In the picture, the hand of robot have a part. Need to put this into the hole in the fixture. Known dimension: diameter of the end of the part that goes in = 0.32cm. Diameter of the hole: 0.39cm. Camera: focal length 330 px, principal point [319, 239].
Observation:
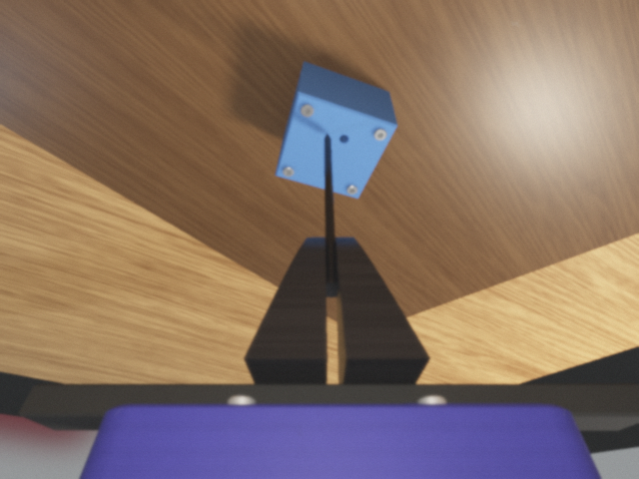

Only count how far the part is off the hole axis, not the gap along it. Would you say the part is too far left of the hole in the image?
Yes
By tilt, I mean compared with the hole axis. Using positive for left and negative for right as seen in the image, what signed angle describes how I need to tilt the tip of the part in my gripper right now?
-2°
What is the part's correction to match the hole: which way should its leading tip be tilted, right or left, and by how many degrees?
Right, 2 degrees
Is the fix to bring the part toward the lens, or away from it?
Away from the lens, 2.8 mm.
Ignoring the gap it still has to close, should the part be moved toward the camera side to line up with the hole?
No
